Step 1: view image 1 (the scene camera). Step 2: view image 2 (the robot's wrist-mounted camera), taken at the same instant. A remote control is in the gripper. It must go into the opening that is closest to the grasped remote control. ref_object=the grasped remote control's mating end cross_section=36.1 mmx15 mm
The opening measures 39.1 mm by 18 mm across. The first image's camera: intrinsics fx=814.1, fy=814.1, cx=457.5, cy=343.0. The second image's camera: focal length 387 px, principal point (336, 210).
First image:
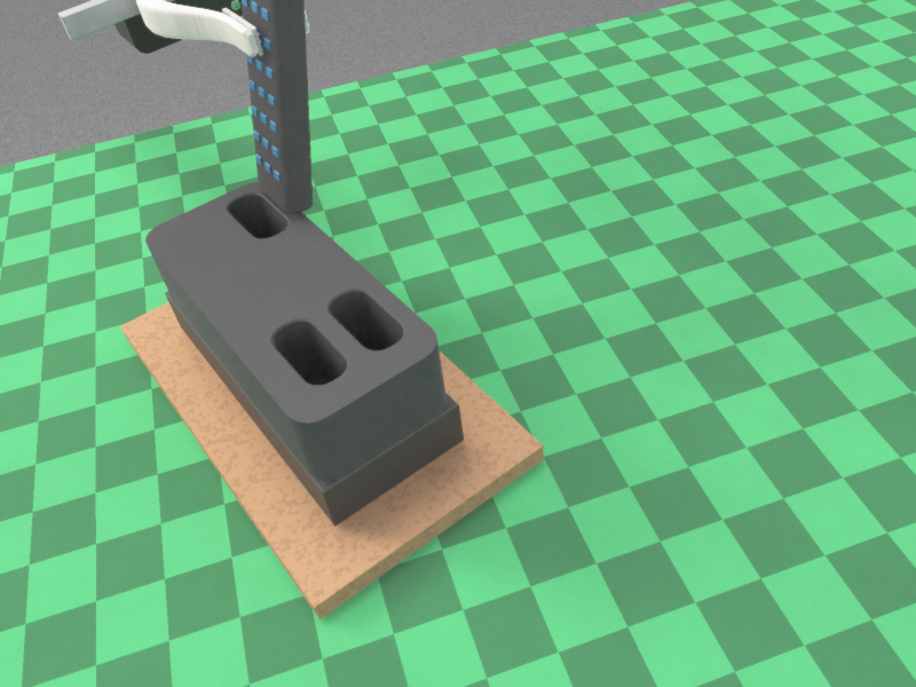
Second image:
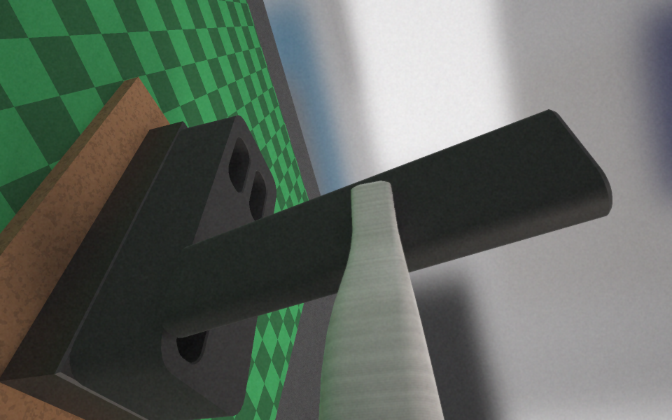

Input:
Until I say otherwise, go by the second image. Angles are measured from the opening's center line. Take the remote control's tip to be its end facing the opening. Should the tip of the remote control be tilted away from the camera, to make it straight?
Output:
No

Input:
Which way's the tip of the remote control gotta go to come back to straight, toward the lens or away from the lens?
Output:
Toward

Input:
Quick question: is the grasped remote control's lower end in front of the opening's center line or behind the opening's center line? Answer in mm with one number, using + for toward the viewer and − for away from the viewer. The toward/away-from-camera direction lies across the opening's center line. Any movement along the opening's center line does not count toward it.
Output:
14

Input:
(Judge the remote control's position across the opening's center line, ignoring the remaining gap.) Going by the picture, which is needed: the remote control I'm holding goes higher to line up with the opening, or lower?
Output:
lower

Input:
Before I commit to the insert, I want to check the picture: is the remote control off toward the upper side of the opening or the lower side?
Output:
It's off toward the upper side in the picture.

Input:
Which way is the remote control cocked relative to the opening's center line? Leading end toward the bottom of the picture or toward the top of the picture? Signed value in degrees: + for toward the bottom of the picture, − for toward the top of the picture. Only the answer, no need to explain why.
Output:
7

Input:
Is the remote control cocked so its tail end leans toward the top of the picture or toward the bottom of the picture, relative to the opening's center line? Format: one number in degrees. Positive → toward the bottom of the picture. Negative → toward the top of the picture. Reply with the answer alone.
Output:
-7
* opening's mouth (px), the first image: (257, 214)
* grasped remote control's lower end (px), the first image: (285, 196)
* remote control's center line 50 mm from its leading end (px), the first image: (278, 96)
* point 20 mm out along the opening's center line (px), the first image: (245, 179)
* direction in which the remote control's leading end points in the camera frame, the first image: [-0.07, 0.77, 0.63]
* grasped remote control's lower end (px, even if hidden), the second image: (182, 290)
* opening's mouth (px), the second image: (199, 311)
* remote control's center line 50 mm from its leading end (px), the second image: (298, 251)
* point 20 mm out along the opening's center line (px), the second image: (245, 304)
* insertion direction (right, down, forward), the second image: [-0.96, 0.19, 0.19]
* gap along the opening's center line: 2 mm
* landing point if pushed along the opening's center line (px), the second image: (177, 291)
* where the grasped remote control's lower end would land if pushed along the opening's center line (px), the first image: (286, 199)

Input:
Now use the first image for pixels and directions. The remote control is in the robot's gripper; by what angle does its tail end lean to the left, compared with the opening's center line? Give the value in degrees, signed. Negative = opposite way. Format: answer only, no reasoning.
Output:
-11

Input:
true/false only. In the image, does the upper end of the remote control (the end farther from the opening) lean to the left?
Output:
false
